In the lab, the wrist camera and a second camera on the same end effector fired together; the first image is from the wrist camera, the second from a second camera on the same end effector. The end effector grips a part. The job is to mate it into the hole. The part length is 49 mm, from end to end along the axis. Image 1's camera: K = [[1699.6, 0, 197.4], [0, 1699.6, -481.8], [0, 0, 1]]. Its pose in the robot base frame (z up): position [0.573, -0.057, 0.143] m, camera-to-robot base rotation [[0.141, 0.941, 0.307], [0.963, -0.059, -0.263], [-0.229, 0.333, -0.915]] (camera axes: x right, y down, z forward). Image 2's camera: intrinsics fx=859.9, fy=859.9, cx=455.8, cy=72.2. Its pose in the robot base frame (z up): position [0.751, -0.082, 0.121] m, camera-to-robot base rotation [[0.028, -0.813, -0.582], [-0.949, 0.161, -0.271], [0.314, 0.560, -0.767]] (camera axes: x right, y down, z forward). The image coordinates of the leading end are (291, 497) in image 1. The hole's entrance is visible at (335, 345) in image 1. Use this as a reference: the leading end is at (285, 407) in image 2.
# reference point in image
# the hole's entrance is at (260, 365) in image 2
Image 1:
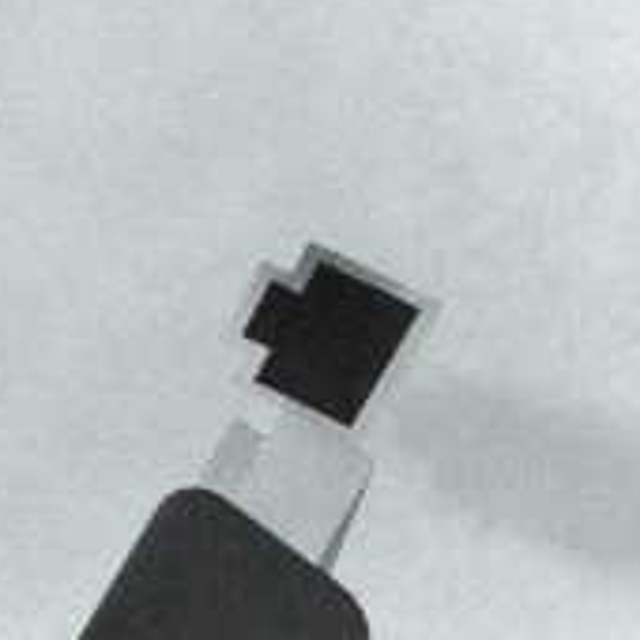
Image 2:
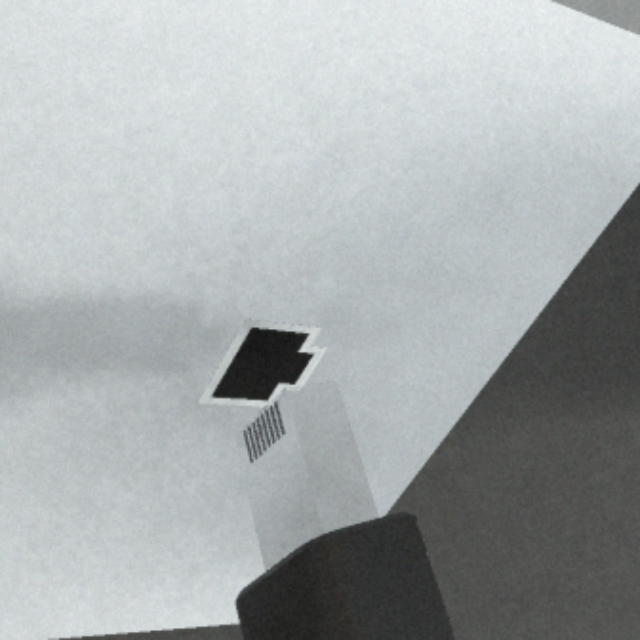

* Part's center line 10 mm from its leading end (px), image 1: (243, 599)
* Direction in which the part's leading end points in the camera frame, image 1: [0.34, -0.05, 0.94]
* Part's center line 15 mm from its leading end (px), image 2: (323, 552)
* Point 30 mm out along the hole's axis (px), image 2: (305, 631)
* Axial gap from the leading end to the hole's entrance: 9 mm
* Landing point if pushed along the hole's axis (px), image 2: (272, 342)
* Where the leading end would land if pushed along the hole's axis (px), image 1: (315, 385)
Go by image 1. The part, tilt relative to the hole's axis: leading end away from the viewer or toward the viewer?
Away
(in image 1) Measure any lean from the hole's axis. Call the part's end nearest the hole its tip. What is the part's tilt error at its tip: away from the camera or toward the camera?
The tip is off by 15° away from the camera.
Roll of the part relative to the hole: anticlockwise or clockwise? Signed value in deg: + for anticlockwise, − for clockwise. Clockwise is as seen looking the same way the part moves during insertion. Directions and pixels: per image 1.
-2
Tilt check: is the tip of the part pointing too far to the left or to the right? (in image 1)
right
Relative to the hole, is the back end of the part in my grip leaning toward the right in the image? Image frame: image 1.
No
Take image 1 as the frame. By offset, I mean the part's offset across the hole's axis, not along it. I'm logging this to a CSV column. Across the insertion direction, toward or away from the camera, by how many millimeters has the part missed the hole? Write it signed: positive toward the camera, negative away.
-4
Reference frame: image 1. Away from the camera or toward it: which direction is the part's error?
Away from the camera.
